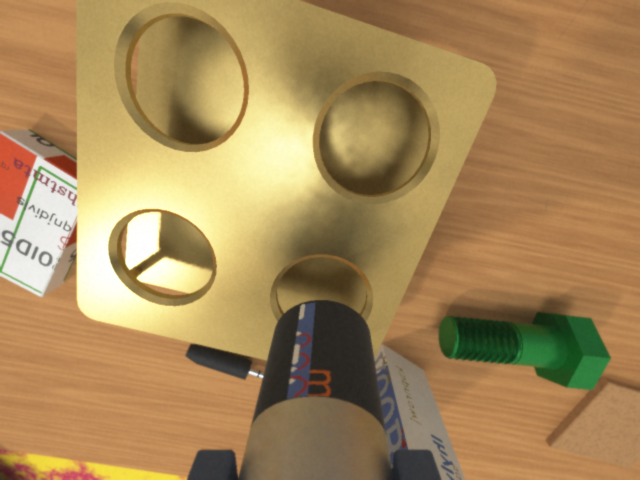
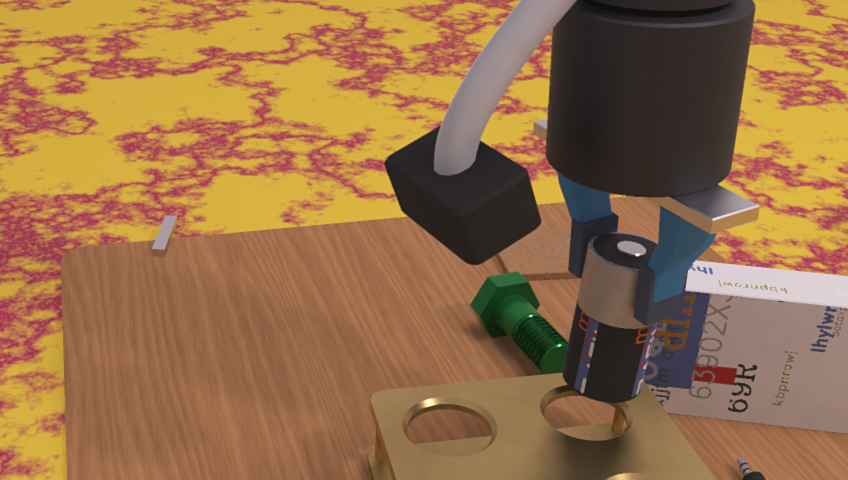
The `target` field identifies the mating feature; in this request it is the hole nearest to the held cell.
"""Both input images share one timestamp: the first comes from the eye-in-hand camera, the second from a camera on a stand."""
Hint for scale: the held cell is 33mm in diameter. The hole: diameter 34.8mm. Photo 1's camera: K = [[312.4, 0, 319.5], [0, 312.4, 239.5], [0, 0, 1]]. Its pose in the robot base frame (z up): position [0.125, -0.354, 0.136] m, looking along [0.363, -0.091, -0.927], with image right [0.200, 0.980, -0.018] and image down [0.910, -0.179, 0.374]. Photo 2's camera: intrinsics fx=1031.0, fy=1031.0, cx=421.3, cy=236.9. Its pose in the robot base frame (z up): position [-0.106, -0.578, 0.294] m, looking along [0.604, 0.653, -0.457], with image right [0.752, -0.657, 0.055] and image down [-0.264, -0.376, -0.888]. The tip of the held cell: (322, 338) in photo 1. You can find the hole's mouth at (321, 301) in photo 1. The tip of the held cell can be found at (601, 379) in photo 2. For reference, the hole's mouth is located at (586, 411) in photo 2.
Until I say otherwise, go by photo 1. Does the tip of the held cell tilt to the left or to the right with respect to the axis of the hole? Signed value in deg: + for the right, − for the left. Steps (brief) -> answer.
Tip at (322, 338)
30 mm back along its center line: (318, 422)
If it were straight, that would be at (320, 418)
The difference has a component of 2.1 px to the left
At about 3.94 px/mm, that's 2.1 / 3.94 = 0.5 mm
Its rear end leans asin(0.5 / 30) = 1° that way, so its tip points to the right
Answer: 1

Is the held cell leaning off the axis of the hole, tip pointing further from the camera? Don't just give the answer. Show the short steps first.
Tip at (322, 338)
30 mm back along its center line: (318, 422)
If it were straight, that would be at (320, 418)
The difference has a component of 4.7 px further from the camera
At about 2.81 px/mm, that's 4.7 / 2.81 = 1.7 mm
Its rear end leans asin(1.7 / 30) = 3° that way, so its tip points nearer to the camera
Answer: no

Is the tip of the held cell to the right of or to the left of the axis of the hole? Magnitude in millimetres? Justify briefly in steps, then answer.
Tip at (322, 338), hole at (321, 301)
Gap along the axis ≈ 13.9 mm
Pushed straight in, it lands at (322, 314)
Its miss has a component of 1.3 px to the right
Scale that way ≈ 2.64 px/mm
Offset = 1.3 / 2.64 = 0.5 mm
Answer: right, 0.5 mm

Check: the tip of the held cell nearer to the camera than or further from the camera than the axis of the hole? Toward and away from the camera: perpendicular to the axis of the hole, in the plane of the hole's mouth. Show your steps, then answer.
Photo 1: tip at (322, 338), hole at (321, 301)
Photo 2: tip at (601, 379), hole at (586, 411)
Let g be the gap along the axis, d the offset away from photo 1's camera, and s the offset to the right in photo 1
s ≈ 0.5 mm
In photo 1 it looks 12.6 mm out along the axis: 0.55 g + 0.84 d = 12.6
In photo 2 it looks 13.8 mm out along the axis: 0.81 g + 0.39 d + 0.43 s = 13.8
Solving: g = 13.9 mm, d = 5.9 mm
Answer: further
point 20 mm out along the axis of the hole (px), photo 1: (320, 336)
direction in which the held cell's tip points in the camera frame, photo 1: [0.04, -0.42, 0.90]
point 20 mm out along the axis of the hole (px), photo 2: (592, 371)
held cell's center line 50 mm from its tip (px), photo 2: (625, 275)
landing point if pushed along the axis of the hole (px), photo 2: (596, 407)
